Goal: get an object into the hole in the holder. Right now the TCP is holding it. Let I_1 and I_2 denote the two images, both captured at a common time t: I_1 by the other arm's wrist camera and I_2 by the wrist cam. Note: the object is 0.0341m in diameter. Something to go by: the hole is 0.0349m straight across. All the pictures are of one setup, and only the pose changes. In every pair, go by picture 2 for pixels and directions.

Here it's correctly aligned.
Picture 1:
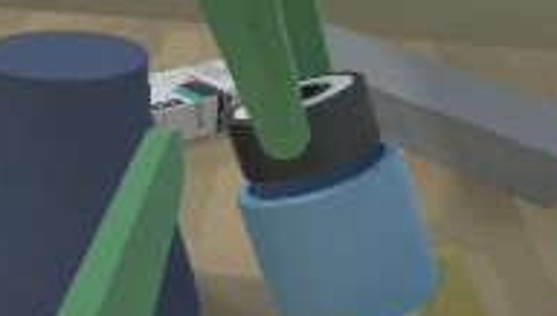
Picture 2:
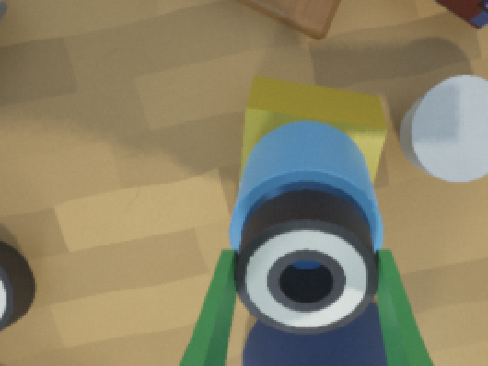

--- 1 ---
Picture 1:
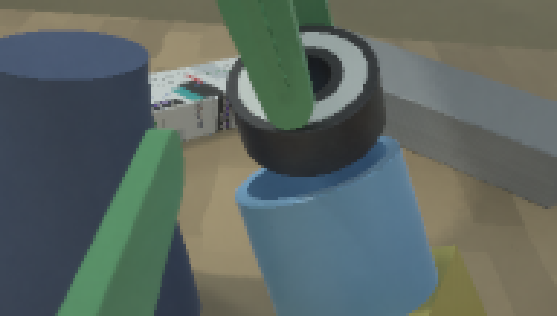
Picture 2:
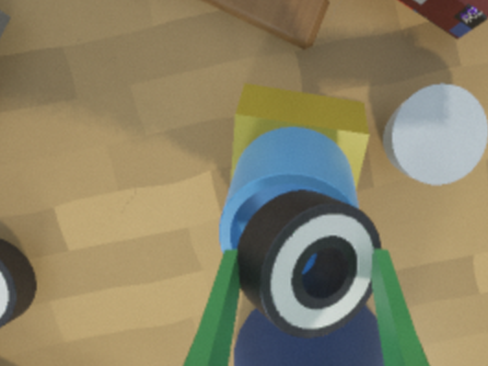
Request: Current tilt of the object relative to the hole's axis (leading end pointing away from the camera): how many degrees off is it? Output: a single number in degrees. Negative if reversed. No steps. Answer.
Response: 14.4
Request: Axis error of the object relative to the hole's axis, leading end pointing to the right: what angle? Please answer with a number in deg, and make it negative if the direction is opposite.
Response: -29.8
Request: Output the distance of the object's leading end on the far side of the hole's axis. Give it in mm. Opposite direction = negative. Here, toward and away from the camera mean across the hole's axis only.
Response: -3
